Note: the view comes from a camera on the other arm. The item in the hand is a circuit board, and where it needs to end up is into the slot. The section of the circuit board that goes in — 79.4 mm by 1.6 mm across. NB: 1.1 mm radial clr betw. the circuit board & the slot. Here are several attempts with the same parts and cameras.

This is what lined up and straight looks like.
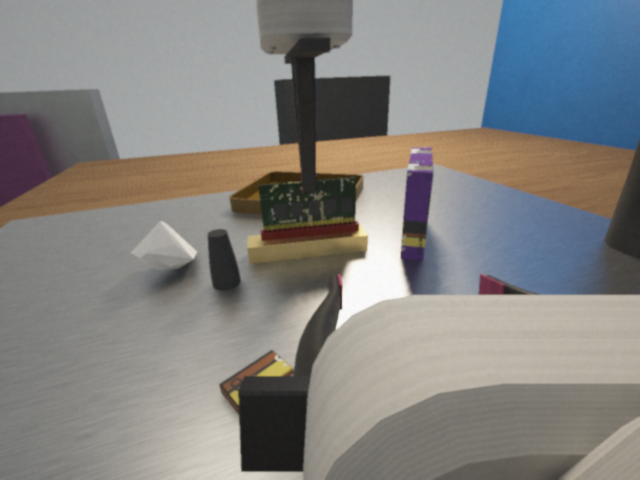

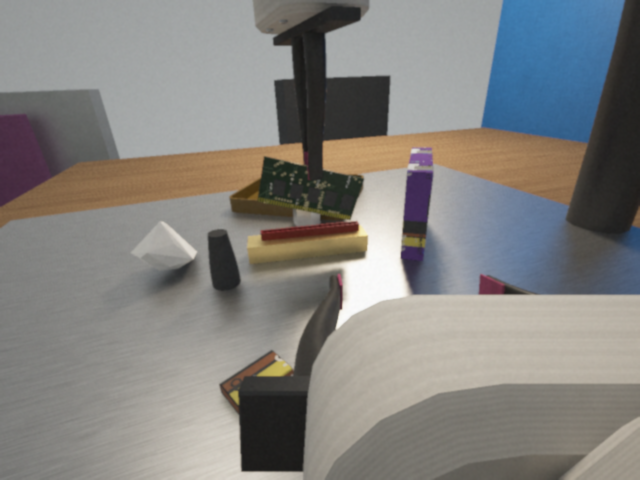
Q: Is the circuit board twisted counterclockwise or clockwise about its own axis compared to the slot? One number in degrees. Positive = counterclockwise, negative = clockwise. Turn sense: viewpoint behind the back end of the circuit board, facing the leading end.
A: -8
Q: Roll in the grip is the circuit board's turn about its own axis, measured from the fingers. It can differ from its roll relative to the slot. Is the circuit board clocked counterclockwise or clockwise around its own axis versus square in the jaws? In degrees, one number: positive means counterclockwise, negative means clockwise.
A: -19

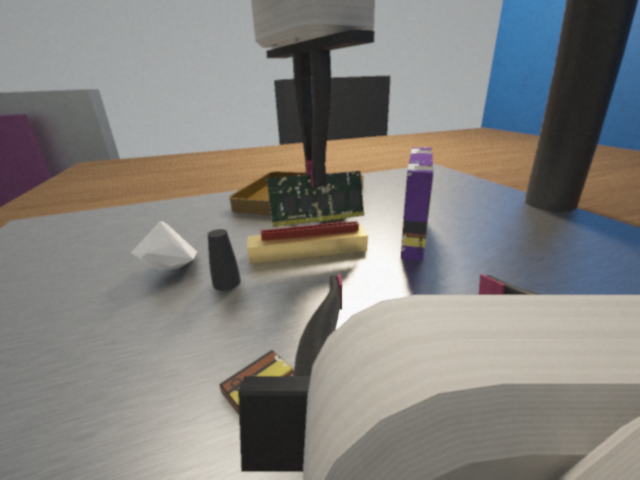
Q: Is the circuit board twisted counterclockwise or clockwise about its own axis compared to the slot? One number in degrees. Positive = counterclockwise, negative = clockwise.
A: 7
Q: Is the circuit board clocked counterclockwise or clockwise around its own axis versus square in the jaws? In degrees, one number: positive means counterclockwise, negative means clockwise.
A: -16

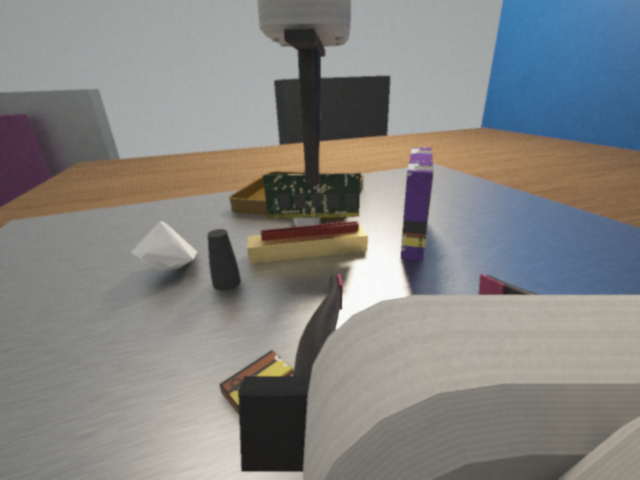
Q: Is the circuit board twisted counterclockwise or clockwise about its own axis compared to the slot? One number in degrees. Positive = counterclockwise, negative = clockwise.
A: -11
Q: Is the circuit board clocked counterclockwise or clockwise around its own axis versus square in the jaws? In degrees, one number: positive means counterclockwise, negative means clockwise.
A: 2

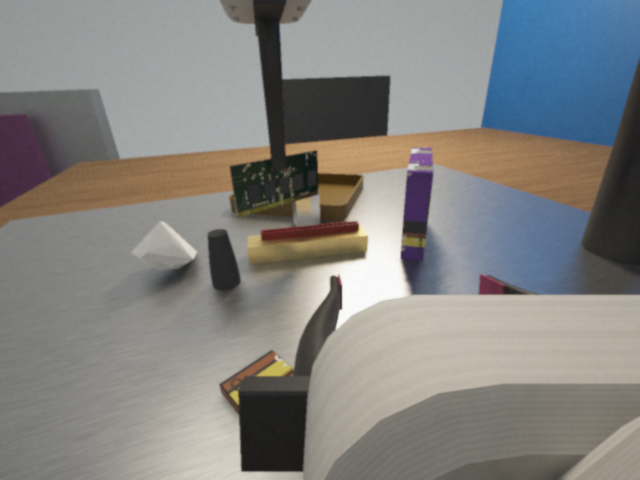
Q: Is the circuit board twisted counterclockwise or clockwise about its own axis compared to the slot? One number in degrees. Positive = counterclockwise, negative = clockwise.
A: 31
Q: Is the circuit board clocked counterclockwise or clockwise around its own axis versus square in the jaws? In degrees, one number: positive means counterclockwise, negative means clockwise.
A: 31

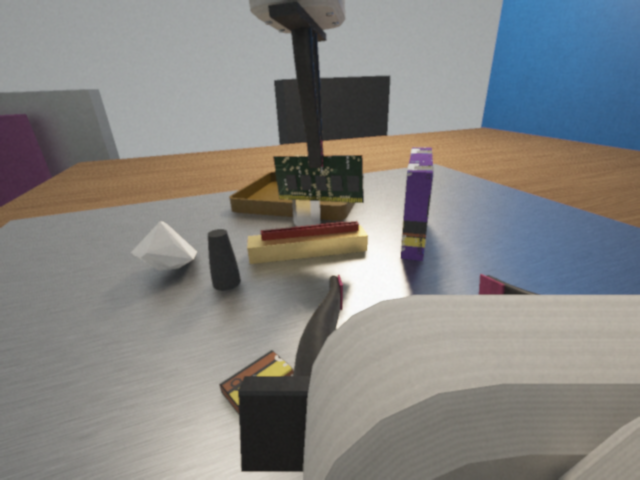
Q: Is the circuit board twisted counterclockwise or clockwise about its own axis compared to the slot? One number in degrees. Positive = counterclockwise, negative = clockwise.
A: -32
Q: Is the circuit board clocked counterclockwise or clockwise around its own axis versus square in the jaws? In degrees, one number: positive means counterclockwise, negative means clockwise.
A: -14

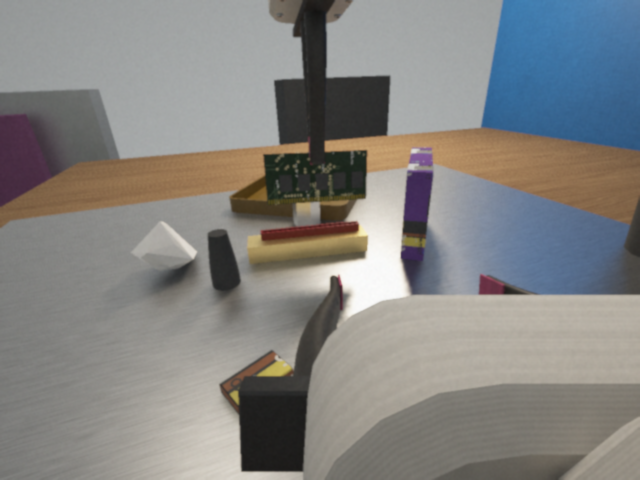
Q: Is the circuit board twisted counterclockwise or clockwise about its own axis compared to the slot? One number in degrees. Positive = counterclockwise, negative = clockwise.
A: -2
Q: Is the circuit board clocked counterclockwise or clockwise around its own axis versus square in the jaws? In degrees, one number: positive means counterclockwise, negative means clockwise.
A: -2

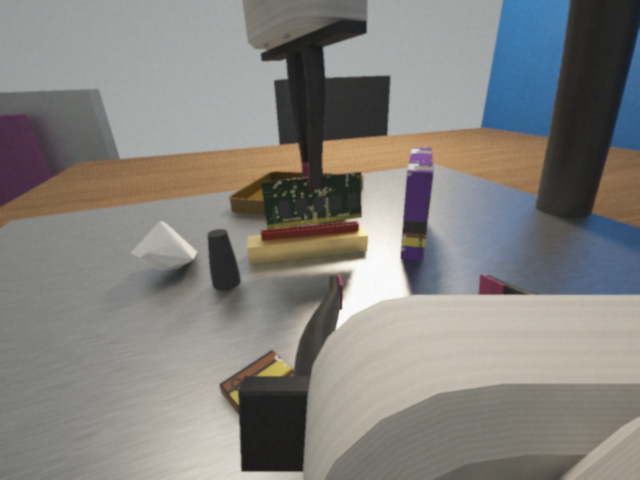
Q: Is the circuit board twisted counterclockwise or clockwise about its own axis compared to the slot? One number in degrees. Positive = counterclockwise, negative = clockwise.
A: 1
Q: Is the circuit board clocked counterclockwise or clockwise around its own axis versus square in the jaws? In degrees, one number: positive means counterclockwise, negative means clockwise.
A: -20
